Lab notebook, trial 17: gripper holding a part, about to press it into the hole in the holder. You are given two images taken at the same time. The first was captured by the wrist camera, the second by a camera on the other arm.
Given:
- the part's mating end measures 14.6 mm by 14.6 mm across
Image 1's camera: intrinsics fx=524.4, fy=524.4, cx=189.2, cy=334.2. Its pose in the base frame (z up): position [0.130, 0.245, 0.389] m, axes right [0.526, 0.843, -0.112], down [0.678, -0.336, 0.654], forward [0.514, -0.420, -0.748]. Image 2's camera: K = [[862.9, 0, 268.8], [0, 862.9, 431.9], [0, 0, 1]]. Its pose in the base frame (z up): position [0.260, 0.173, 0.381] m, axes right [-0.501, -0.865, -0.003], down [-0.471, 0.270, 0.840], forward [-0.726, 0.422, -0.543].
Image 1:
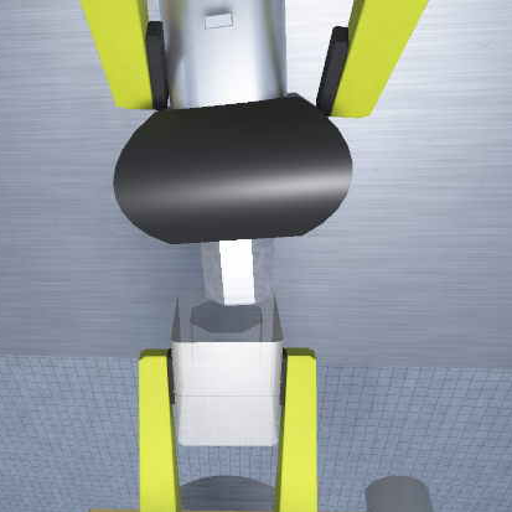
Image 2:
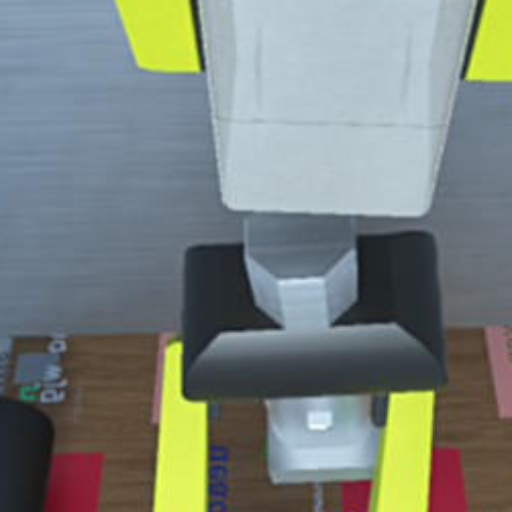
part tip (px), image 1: (241, 292)
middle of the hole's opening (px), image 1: (226, 314)
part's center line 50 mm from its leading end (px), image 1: (223, 24)
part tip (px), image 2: (299, 232)
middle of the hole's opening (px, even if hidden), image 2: (329, 131)
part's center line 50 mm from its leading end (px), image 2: (318, 378)
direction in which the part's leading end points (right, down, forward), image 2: [-0.10, -0.33, -0.94]
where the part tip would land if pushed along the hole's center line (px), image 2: (299, 182)
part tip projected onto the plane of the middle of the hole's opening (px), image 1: (240, 331)
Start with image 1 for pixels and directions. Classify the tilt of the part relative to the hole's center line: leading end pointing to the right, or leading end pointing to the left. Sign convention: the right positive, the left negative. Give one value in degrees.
4
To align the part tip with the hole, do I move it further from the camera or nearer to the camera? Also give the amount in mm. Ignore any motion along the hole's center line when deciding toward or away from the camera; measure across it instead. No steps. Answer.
further, 8 mm
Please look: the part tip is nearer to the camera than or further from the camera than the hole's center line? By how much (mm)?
nearer, 8 mm
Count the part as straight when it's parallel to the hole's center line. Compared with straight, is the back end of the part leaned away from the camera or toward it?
Away from the camera
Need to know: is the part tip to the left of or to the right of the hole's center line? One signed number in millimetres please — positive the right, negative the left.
3
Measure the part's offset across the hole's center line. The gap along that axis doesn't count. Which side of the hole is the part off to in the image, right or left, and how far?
Right, 3 mm
